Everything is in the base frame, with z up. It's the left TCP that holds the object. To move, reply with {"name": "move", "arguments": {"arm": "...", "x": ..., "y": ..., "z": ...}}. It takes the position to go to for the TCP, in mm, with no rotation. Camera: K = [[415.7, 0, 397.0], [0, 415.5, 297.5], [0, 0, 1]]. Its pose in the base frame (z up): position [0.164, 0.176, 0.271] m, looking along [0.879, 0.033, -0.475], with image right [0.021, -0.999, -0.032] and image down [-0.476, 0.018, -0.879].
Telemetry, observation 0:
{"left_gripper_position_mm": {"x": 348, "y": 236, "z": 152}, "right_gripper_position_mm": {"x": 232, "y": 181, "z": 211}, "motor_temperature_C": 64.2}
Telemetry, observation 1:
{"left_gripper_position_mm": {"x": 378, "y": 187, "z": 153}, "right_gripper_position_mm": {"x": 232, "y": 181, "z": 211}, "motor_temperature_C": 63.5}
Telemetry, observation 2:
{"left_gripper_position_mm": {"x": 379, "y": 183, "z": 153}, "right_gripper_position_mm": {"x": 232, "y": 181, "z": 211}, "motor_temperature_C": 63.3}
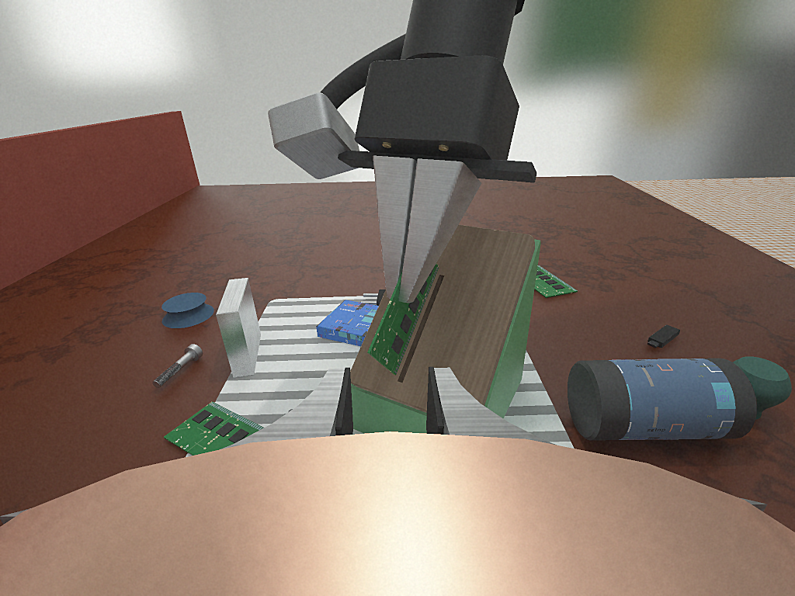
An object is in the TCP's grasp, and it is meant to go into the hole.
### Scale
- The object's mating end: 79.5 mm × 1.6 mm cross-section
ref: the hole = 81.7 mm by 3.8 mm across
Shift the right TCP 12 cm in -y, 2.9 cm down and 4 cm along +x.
{"name": "move", "arguments": {"arm": "right", "x": 272, "y": 61, "z": 182}}

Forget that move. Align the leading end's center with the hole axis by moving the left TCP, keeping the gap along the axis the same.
{"name": "move", "arguments": {"arm": "left", "x": 379, "y": 184, "z": 153}}
